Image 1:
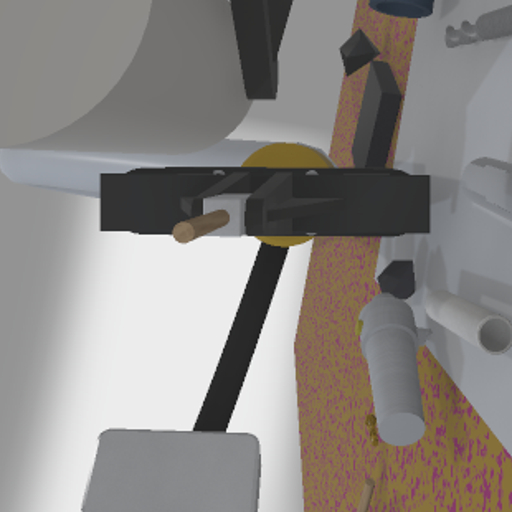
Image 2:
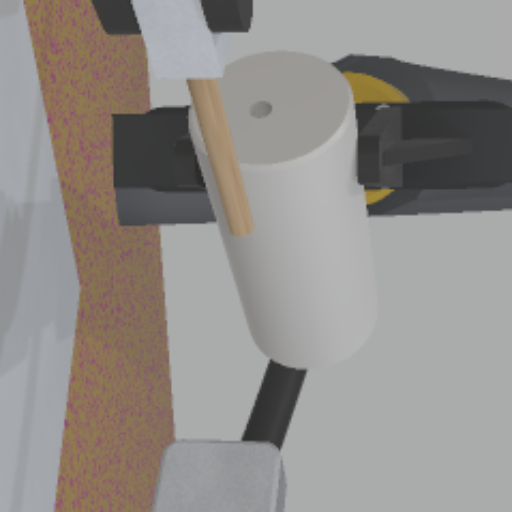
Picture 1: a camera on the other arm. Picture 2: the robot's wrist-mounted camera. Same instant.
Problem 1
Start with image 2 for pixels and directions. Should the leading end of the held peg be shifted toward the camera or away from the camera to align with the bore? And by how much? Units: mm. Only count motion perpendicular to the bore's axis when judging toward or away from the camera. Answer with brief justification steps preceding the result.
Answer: Image 2: leading end at (241, 227), bore at (260, 109)
Image 1: leading end at (183, 232), bore at (184, 76)
Let g be the gap along the axis, d the offset away from image 2's camera, and s the offset to the right in image 2
s ≈ -8.5 mm
In image 2 it looks -19.3 mm out along the axis: 0.71 g + 0.7 d + 0.02 s = -19.3
In image 1 it looks 28.1 mm across the axis (down is positive): -0.99 d + 0.14 s = 28.1
Solving: g = 2.2 mm, d = -29.6 mm
Answer: Away, 29.6 mm
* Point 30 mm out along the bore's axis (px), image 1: (214, 90)
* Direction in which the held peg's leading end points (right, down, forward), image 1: [-0.05, 0.01, -1.00]
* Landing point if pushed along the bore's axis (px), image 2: (243, 235)
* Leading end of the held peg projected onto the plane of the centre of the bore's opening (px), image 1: (180, 233)
